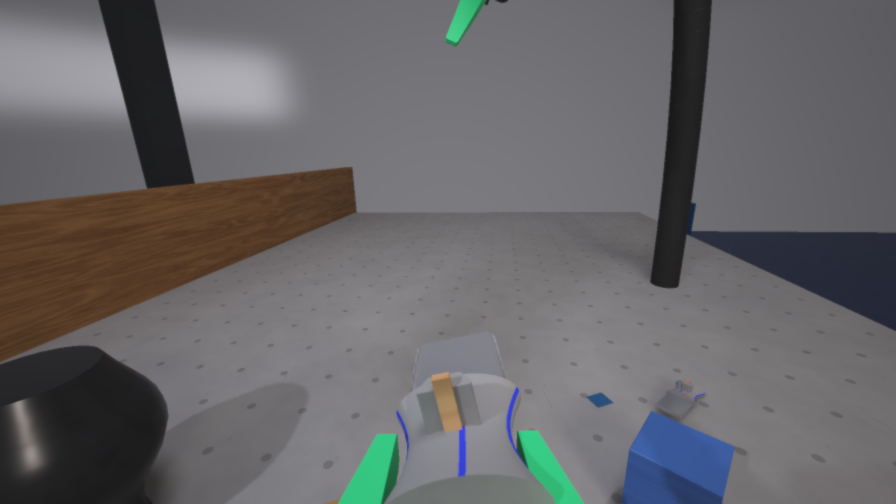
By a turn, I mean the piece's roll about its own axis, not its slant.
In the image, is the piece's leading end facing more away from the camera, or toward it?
Away
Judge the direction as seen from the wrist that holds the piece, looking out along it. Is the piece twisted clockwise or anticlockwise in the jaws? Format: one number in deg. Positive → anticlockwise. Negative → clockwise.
11
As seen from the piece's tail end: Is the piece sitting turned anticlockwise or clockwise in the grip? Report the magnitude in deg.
Anticlockwise, 11°
